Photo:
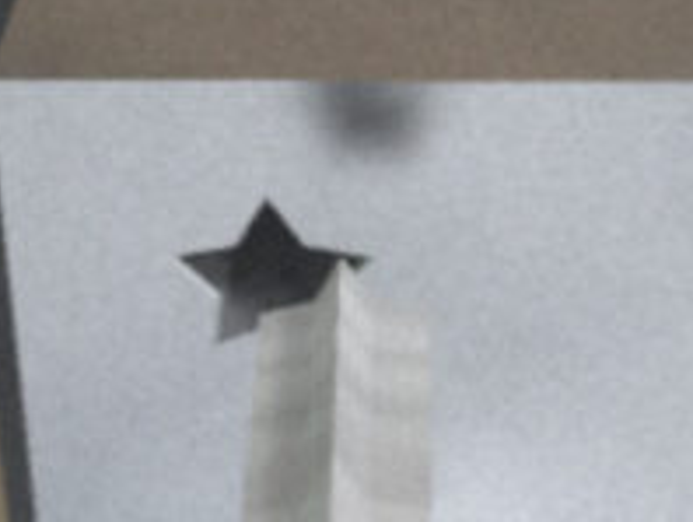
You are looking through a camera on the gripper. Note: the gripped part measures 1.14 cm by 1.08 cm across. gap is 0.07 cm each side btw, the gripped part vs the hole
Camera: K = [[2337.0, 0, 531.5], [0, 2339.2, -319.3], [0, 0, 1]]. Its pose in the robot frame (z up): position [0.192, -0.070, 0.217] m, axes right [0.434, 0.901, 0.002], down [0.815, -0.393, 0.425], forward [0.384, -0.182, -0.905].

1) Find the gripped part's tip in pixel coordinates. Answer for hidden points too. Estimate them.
[346, 328]
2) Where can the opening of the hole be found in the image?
[271, 284]
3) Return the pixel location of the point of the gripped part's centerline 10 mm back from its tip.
[342, 421]
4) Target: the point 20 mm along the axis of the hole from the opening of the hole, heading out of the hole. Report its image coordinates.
[241, 483]
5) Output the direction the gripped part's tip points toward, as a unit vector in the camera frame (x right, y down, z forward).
[-0.05, -0.34, 0.94]
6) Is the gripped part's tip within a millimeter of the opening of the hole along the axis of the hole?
No
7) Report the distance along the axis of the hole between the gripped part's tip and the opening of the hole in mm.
11.8 mm
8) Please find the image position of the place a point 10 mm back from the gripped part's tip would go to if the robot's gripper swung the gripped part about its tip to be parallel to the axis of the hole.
[335, 433]
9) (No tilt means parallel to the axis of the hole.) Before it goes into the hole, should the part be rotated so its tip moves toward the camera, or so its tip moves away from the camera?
It should be rotated so its tip moves toward the camera.
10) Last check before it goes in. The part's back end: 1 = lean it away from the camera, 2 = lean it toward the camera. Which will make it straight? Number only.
1
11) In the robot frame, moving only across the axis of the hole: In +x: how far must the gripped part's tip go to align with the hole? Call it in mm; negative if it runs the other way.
2.5
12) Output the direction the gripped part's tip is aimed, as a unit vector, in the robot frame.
[0.06, -0.09, -0.99]
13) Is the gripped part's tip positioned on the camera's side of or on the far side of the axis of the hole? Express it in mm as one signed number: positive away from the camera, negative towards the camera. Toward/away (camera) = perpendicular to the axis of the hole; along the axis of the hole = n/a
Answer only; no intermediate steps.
-6.8
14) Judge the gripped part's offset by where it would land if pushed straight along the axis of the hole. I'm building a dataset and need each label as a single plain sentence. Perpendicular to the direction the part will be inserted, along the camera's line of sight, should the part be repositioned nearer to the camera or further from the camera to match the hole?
It should be repositioned further from the camera.
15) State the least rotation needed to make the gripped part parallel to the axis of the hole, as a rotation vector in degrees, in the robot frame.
[5, 4, 0]
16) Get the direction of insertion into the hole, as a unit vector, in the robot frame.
[0.00, 0.00, -1.00]
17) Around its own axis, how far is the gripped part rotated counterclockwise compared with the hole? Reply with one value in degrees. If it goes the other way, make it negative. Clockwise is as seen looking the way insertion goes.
2
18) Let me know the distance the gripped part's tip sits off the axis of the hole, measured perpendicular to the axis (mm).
8.9
